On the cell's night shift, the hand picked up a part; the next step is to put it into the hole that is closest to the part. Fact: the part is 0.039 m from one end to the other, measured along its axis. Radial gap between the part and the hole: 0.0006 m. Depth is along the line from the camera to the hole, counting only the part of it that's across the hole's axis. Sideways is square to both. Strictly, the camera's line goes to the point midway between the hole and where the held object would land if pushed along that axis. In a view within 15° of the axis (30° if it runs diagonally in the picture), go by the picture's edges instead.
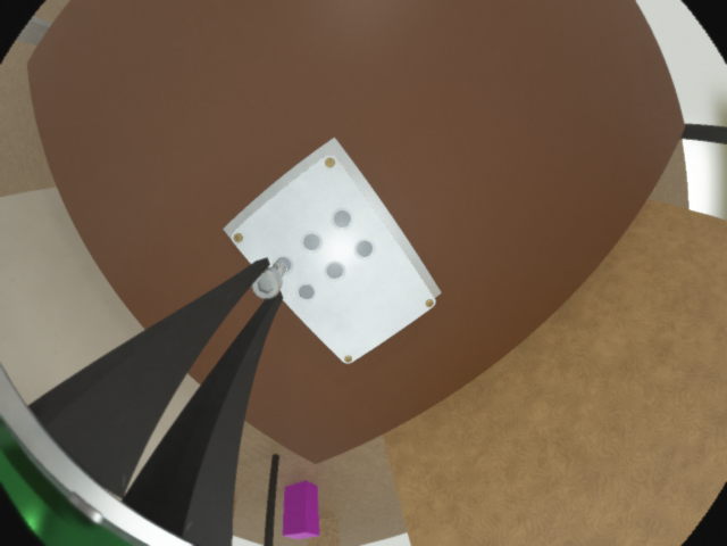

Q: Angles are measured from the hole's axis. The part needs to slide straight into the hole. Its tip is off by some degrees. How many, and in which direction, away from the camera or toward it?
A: 3 degrees, away from the camera.
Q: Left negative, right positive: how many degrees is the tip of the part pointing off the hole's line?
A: 3°
